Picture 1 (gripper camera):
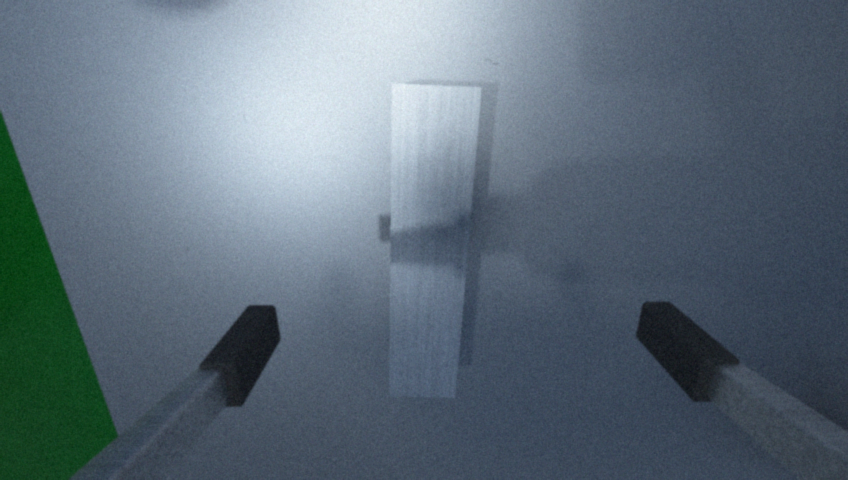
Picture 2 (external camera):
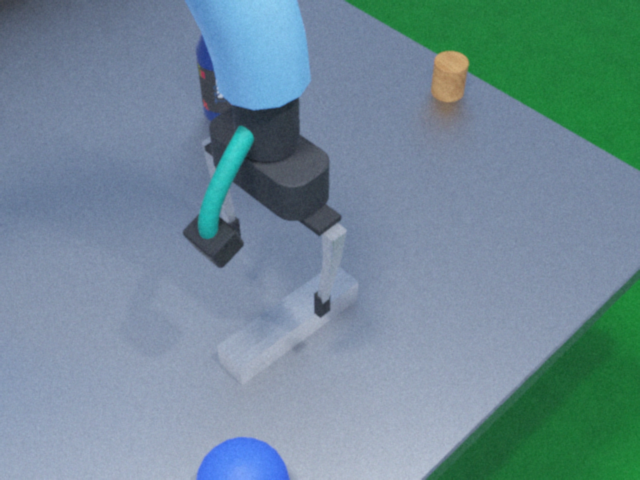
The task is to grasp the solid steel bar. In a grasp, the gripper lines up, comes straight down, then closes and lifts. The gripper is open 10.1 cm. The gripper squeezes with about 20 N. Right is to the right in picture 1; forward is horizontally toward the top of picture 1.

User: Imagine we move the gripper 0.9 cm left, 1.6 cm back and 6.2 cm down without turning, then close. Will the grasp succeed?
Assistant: Yes

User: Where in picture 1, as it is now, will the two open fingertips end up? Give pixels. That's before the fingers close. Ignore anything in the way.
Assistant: [310, 277] and [537, 275]

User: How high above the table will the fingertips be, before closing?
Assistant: 1.7 cm

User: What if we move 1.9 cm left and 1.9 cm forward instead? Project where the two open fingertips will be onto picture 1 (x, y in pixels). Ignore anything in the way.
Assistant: [198, 259] and [582, 256]

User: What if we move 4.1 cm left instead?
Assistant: [131, 323] and [491, 320]

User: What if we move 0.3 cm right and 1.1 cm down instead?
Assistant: [300, 302] and [629, 299]

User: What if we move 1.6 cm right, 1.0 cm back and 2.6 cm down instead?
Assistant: [353, 306] and [639, 304]

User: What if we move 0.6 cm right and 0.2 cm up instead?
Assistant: [297, 327] and [663, 324]

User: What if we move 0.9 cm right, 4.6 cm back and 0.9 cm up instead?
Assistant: [320, 469] and [654, 465]
